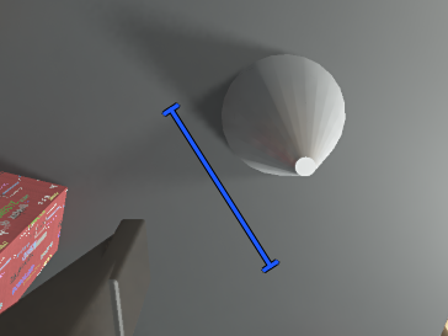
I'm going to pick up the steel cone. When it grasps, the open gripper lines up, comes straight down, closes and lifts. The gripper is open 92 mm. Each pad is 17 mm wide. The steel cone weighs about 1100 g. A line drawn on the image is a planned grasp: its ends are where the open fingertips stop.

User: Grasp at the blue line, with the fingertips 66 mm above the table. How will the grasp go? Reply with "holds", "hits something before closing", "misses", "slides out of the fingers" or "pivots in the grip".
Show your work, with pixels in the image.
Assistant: Open fingertips: [171, 109] and [270, 266]
Way in: clear.
Between the pads: nothing. They close 19 mm to the side of it.
Answer: misses
